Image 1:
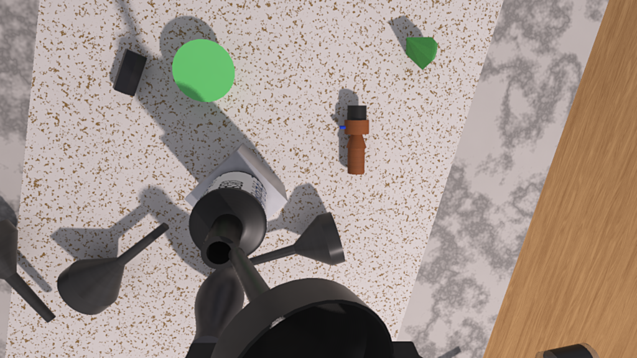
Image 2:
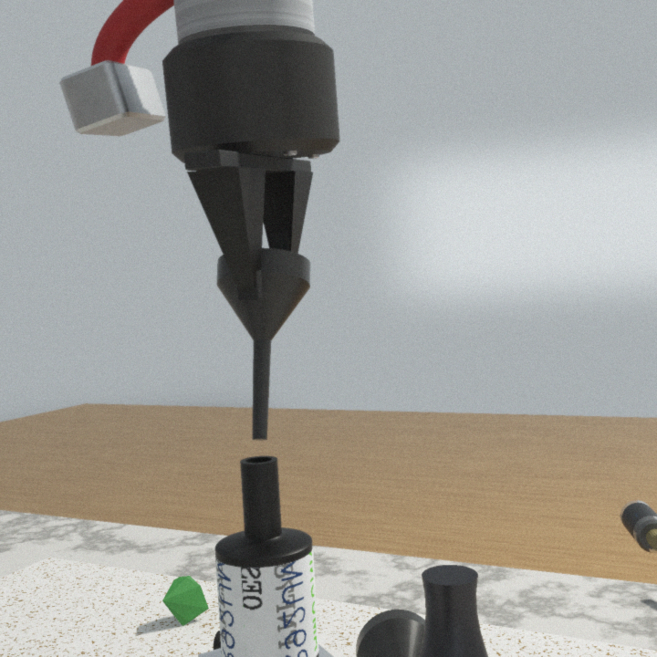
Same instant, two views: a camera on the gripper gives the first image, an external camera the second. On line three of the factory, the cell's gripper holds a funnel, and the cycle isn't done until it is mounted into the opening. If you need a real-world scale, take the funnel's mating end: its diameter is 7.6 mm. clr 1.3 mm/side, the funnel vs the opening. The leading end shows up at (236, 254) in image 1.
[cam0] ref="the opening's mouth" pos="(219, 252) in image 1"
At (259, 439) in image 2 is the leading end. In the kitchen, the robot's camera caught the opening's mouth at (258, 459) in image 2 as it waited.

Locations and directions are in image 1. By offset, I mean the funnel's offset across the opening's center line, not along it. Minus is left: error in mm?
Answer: 7 mm
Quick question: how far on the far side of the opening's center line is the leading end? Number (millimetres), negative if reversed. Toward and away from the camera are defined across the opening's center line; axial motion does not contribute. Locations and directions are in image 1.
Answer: -4
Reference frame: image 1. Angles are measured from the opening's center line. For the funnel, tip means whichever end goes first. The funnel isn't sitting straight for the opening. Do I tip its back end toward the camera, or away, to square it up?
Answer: Away
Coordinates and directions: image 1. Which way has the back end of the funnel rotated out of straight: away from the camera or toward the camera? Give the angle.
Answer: Toward the camera, 6°
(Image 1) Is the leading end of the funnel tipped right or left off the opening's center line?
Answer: Left
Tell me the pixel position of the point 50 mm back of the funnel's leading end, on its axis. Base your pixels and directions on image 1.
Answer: (275, 323)
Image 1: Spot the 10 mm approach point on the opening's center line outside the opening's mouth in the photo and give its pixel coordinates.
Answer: (215, 263)
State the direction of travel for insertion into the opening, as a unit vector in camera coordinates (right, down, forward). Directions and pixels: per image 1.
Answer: [-0.14, -0.21, 0.97]
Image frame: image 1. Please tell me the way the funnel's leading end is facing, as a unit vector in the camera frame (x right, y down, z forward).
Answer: [-0.42, -0.18, 0.89]
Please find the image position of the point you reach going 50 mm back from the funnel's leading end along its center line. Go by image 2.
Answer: (262, 320)
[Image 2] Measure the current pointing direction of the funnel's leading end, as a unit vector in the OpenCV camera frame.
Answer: [-0.01, 0.97, -0.24]
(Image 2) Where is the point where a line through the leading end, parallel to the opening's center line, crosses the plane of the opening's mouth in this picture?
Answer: (260, 455)
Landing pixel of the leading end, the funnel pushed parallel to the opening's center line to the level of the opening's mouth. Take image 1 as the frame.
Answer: (237, 247)
